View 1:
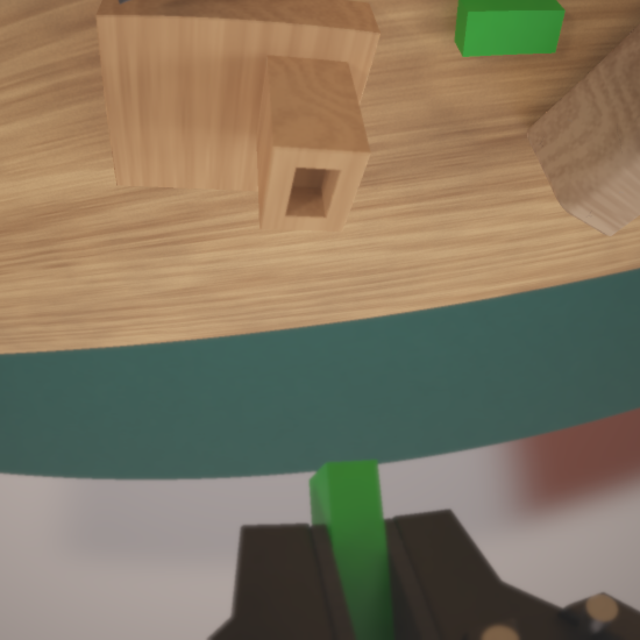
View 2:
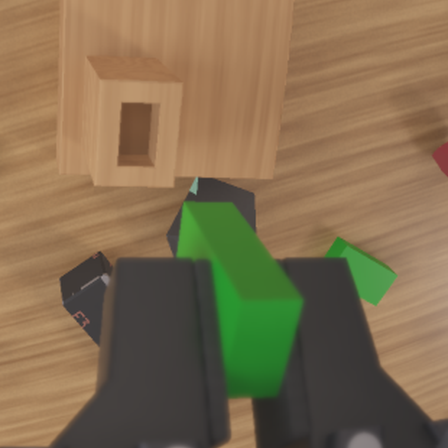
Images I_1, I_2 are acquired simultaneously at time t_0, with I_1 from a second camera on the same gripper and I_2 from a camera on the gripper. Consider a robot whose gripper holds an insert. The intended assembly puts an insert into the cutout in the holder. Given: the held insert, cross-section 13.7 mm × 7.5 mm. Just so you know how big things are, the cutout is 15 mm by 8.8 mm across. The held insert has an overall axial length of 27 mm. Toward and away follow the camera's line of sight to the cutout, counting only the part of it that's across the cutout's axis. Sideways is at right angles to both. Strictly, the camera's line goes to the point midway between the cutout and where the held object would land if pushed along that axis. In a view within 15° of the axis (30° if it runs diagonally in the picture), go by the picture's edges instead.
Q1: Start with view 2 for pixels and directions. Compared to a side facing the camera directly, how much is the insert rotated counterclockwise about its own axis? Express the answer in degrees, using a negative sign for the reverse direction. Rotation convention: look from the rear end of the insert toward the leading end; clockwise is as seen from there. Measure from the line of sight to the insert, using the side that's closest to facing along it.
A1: -34
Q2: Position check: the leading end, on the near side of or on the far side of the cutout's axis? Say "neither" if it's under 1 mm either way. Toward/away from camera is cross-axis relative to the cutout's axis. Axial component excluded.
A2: neither
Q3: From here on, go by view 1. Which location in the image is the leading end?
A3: (340, 470)
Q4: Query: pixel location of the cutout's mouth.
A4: (311, 194)
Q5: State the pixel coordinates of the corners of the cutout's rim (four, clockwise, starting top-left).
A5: (295, 168), (340, 170), (325, 218), (285, 216)
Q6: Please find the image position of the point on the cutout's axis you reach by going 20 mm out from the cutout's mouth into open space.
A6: (321, 277)
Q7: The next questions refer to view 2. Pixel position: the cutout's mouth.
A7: (138, 135)
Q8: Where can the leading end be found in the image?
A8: (202, 244)
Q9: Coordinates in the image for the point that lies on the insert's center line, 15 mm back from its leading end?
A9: (230, 296)
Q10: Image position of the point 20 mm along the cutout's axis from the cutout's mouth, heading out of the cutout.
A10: (156, 165)
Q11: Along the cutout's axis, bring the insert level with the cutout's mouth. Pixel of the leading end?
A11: (138, 135)
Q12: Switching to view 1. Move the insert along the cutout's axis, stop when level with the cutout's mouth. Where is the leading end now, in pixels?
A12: (312, 194)
